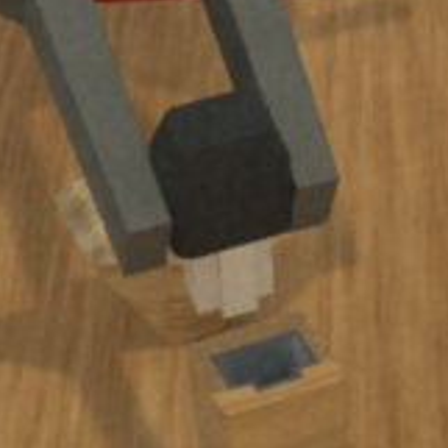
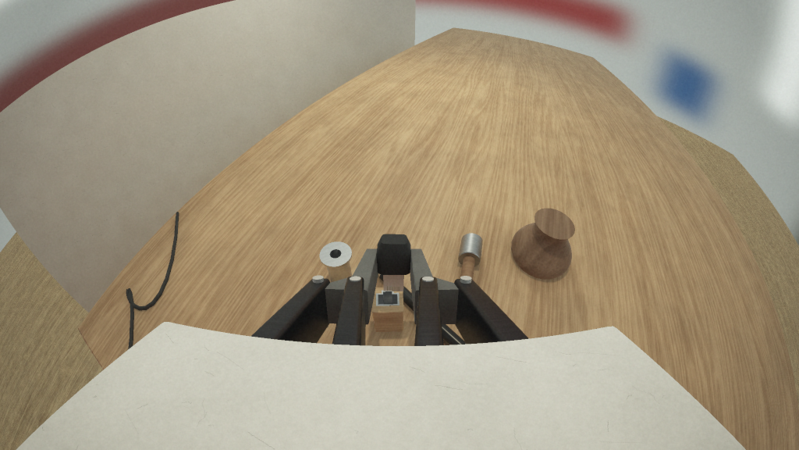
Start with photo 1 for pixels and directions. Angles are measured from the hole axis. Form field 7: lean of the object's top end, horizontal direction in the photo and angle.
Right, 2°

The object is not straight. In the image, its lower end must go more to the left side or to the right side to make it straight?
right

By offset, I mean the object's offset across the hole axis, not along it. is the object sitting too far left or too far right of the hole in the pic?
too far left

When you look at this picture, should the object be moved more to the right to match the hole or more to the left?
right

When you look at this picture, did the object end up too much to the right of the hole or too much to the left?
left

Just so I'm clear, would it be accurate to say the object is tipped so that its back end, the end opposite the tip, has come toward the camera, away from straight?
Yes

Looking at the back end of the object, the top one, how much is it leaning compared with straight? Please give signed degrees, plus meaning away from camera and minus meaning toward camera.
-12°

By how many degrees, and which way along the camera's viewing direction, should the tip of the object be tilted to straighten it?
12° toward the camera
